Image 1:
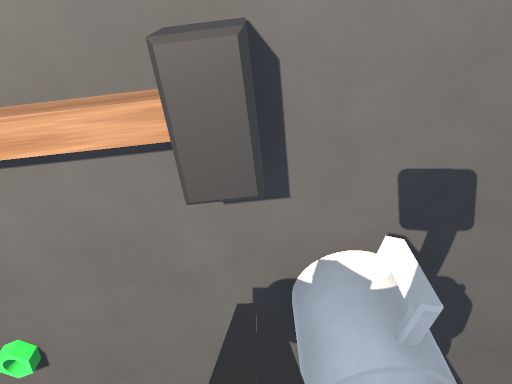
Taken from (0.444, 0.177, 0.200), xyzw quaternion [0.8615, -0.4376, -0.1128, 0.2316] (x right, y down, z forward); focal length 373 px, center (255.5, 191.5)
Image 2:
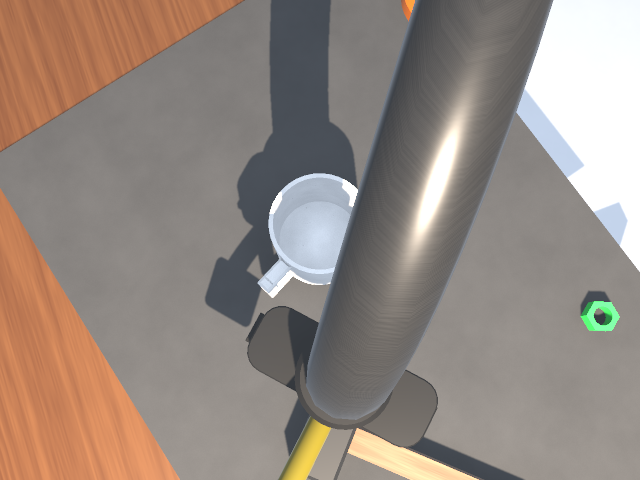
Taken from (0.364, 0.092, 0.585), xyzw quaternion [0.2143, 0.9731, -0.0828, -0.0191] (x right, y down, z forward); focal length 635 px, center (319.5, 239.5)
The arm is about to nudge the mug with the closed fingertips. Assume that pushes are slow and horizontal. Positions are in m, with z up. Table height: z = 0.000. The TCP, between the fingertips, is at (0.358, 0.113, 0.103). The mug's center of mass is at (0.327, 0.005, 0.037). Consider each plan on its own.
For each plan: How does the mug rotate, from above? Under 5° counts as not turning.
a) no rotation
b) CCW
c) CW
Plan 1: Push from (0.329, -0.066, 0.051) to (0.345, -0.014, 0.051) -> b
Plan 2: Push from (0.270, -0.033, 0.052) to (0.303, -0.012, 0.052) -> a
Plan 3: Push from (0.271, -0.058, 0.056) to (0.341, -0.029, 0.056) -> b
